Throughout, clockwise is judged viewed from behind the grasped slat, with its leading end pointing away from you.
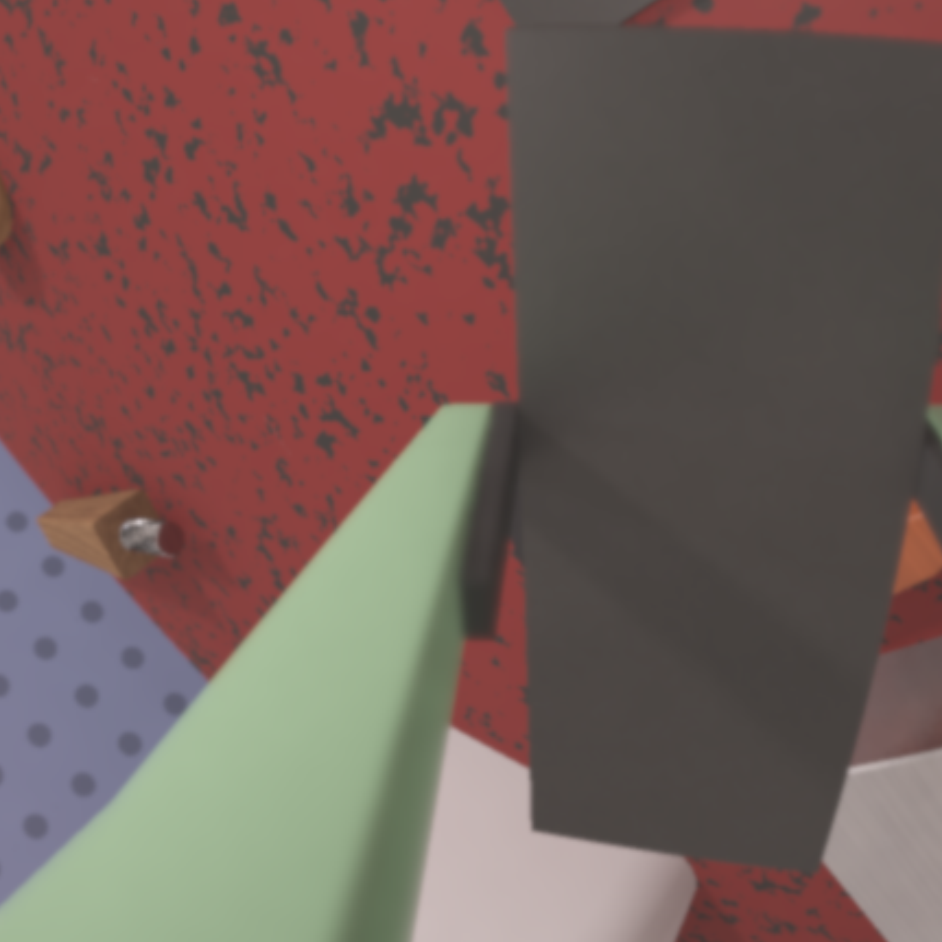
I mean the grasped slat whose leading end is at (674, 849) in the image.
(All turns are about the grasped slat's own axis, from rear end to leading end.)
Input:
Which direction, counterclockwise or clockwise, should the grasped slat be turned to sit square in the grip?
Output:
Counterclockwise
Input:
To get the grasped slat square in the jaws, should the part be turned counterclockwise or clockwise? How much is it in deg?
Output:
Counterclockwise, 12 degrees
